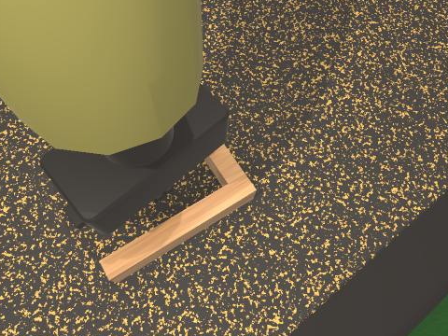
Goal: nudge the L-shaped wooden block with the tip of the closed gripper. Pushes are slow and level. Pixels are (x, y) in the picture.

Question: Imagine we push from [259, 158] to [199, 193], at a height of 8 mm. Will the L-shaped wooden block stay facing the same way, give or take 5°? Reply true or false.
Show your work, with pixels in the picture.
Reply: In the picture, it goes mostly left.
The center of mass is at [193, 196].
The push's line passes through the center of mass.
Pushing left, through the center of mass, slides it with almost no turn.
Answer: true
